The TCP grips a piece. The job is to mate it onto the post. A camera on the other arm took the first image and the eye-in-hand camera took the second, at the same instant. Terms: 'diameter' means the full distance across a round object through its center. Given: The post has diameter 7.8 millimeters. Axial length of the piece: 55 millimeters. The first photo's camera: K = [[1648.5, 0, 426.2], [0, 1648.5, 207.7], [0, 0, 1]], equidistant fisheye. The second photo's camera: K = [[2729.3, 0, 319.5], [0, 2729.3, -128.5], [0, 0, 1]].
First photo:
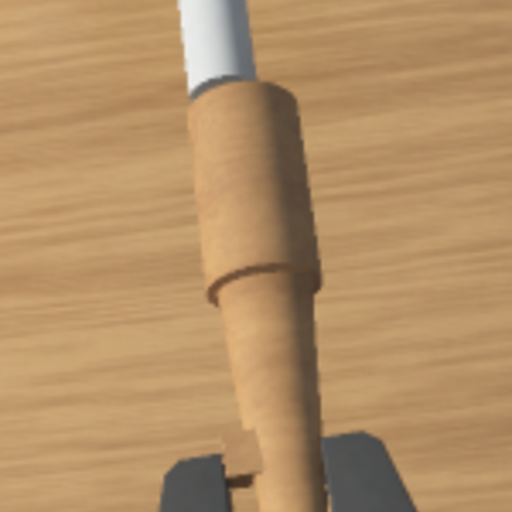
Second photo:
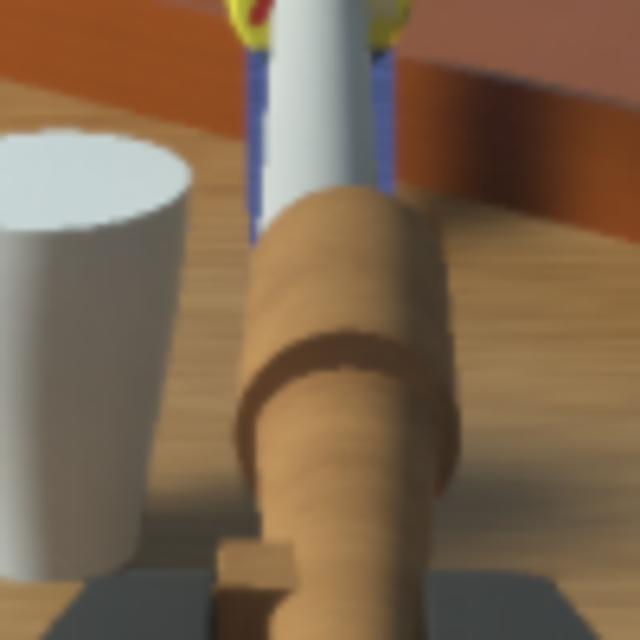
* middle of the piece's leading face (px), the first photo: [242, 108]
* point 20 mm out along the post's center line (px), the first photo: [245, 255]

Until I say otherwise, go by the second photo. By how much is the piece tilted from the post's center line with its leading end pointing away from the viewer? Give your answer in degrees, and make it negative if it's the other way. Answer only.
-1
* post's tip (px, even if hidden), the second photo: [319, 264]
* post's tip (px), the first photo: [224, 94]
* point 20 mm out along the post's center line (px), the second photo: [319, 398]
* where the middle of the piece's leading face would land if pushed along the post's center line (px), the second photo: [348, 264]
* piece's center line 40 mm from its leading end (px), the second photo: [347, 606]

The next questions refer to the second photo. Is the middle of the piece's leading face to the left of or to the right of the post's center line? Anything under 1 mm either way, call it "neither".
right

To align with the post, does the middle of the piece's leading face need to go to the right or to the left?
left
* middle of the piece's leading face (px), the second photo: [348, 277]
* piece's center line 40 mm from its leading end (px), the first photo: [286, 453]
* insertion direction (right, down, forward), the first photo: [-0.17, -0.88, 0.45]
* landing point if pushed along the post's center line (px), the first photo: [240, 91]
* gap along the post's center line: 2.2 mm
